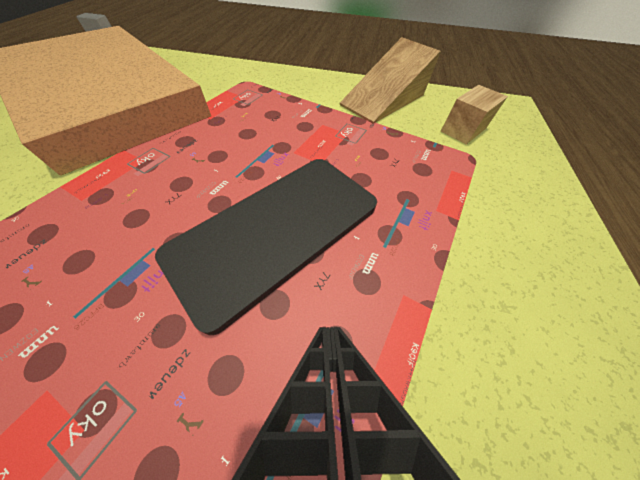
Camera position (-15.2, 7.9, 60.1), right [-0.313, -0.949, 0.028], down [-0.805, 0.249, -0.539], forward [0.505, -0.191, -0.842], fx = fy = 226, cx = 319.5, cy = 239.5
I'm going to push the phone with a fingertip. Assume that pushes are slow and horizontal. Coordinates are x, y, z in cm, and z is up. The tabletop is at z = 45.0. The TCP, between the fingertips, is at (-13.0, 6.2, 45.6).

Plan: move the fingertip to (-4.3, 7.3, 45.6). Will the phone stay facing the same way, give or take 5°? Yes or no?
Yes

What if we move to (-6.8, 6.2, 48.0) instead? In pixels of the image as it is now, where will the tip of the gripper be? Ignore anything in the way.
(299, 230)

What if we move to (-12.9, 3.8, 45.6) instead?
(364, 318)

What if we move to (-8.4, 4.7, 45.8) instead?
(328, 260)
